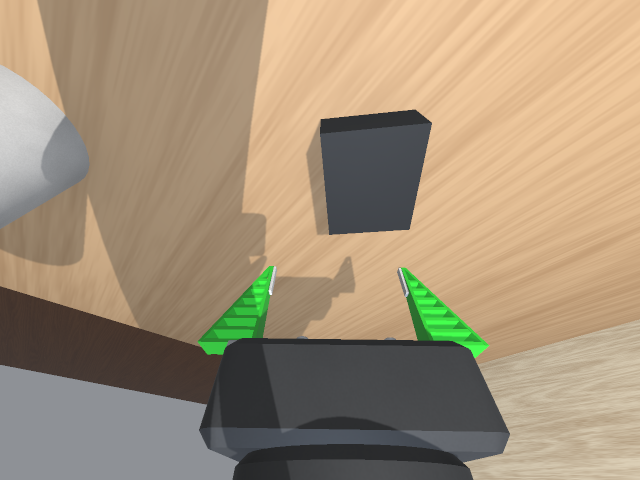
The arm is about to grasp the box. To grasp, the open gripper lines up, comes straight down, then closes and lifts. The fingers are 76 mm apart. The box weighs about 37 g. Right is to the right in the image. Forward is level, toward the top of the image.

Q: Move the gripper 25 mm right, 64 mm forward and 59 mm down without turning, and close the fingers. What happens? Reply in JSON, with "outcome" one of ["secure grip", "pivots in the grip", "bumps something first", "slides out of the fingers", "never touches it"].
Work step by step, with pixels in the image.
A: Open fingertips: (317, 130) and (436, 131)
Their height above the table: 15 mm
Way in: clear.
The fingers overlap it by 16 mm from their tips.
Width at the pads: 62 mm
Once gripped, the pads press on it head-on.
Weight: about 37 g
Center of mass: (368, 178), 32 mm horizontally from the middle of where it's gripped
The pads can hold that.
Answer: {"outcome": "secure grip"}

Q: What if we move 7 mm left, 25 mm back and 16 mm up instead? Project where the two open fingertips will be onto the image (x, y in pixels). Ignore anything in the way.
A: (266, 312) and (383, 314)

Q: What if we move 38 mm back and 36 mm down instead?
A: (288, 266) and (377, 267)

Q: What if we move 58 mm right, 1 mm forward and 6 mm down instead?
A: (367, 260) and (485, 261)

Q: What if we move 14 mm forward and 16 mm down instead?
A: (277, 235) and (396, 237)

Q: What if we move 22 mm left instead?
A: (242, 267) and (362, 269)

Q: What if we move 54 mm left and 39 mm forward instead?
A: (162, 216) and (309, 218)

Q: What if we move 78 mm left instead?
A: (154, 267) and (274, 268)
